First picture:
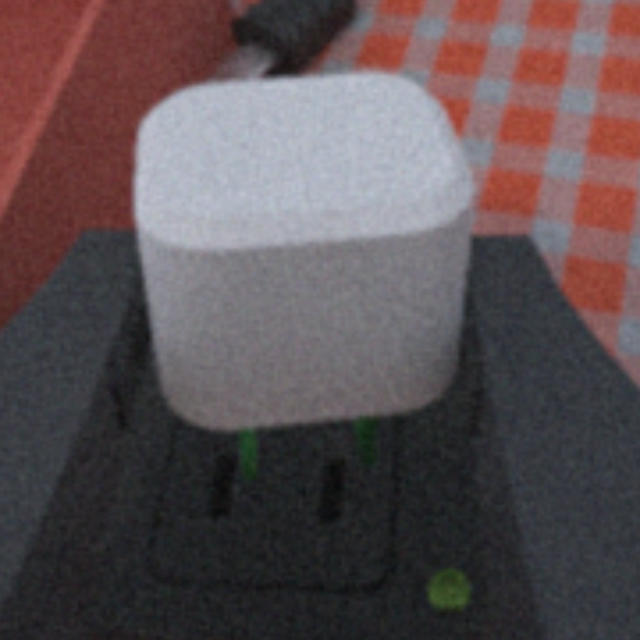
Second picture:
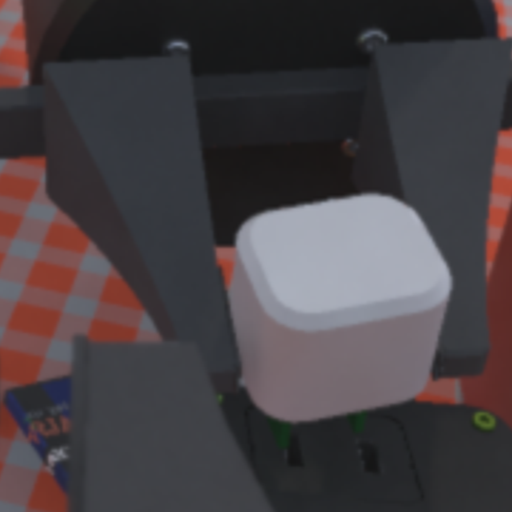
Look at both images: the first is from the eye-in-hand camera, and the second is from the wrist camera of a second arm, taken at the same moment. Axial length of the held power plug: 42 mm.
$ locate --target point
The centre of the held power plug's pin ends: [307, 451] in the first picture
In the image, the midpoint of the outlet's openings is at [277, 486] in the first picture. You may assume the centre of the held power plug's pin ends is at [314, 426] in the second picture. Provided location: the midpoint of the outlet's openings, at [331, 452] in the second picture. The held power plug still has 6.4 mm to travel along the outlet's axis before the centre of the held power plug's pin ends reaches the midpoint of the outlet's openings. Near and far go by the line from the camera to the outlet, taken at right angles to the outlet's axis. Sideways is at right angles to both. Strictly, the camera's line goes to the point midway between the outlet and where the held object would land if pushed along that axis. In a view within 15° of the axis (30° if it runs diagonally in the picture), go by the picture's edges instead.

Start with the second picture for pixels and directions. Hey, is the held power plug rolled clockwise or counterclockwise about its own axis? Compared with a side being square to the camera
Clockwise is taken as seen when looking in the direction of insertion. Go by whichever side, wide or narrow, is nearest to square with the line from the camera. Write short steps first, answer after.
Across its tip, its midline runs from [272, 434] to [355, 417]
Square to the camera, that would run from [270, 417] to [358, 434]
So it's rolled about 27° counterclockwise
So: counterclockwise
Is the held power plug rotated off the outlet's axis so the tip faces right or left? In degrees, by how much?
right, 2 deg
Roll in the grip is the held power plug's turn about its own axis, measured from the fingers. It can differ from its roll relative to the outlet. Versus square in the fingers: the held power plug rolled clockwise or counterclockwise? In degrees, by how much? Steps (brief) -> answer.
Across its tip, its midline runs from [272, 434] to [355, 417]
Square in the fingers, that would run from [270, 429] to [357, 423]
So it's rolled about 9° counterclockwise
So: counterclockwise, 9 deg
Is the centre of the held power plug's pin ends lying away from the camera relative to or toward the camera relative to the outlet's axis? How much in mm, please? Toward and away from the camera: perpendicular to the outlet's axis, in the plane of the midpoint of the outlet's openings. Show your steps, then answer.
The second picture: tip at [314, 426], outlet at [331, 452]
The first picture: tip at [307, 451], outlet at [277, 486]
Let g be the gap along the axis, d the offset away from the second picture's camera, and s the offset to the right in the second picture
s ≈ -3.8 mm
In the second picture it looks 3.3 mm out along the axis: 0.78 g + 0.63 d + 0.01 s = 3.3
In the first picture it looks 1.8 mm out along the axis: 0.43 g - 0.61 d + 0.67 s = 1.8
Solving: g = 6.4 mm, d = -2.6 mm
So: toward, 2.6 mm
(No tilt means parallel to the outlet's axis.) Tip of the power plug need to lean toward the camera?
Yes
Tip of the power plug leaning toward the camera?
No
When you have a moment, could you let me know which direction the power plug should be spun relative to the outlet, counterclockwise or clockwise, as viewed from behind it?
Clockwise
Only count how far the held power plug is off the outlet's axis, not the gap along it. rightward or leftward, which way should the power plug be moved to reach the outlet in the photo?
rightward
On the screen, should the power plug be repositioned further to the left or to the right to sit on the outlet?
It should be repositioned further to the right.
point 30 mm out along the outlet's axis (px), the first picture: [217, 350]
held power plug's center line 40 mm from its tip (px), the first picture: [299, 153]
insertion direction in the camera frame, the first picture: [0.15, 0.69, 0.70]
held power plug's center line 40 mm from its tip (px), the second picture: [342, 259]
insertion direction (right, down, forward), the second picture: [-0.11, 0.86, 0.50]
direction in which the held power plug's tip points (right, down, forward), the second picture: [0.01, 0.73, 0.69]
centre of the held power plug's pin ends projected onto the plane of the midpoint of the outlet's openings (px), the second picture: [306, 456]
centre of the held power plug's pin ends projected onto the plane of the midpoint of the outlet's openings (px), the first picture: [316, 475]
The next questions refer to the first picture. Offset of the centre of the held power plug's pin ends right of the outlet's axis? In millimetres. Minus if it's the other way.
4.5
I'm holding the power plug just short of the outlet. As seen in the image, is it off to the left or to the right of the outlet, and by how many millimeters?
To the right, 4.5 mm
